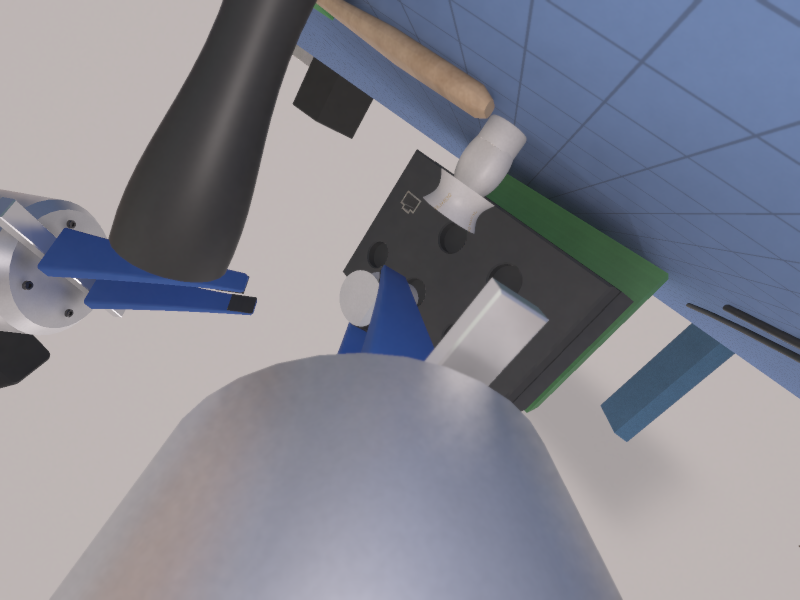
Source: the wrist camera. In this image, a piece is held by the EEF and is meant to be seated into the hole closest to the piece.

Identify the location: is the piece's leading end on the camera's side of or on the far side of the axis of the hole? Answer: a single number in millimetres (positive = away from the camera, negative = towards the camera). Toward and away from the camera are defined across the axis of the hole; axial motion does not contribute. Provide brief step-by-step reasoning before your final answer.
Leading end at (406,298), hole at (412,292)
Gap along the axis ≈ 17.3 mm
Pushed straight in, it lands at (424,300)
Its miss has a component of 12.8 px towards the camera
Scale that way ≈ 1.34 px/mm
Offset = 12.8 / 1.34 = 9.6 mm
Answer: -9.6
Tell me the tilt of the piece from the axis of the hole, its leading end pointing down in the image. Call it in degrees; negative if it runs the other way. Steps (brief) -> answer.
Leading end at (406,298)
30 mm back along its center line: (371,298)
If it were straight, that would be at (367,292)
The difference has a component of 4.8 px down in the image
At about 2.08 px/mm, that's 4.8 / 2.08 = 2.3 mm
Its back end leans asin(2.3 / 30) = 4° that way, so its leading end points up in the image
Answer: -4
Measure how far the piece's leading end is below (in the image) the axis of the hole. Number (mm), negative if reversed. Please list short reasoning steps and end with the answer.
Leading end at (406,298), hole at (412,292)
Gap along the axis ≈ 17.3 mm
Pushed straight in, it lands at (424,300)
Its miss has a component of 6.2 px down in the image
Scale that way ≈ 1.67 px/mm
Offset = 6.2 / 1.67 = 3.7 mm
Answer: 3.7
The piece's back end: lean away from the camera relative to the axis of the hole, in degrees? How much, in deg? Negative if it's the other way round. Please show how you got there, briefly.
If it were straight, the piece would be seen about 39° from end-on
It's seen about 34° from end-on
Its back end leans 39 - 34 = 5° towards the camera, so its leading end points away from the camera
Answer: -5
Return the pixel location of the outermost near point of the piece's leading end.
(418,299)
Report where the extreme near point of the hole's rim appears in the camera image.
(424,294)
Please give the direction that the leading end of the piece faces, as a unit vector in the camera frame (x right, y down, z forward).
[0.55, 0.00, 0.84]
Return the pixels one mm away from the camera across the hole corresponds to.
1.3
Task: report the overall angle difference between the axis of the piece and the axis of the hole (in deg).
7 deg
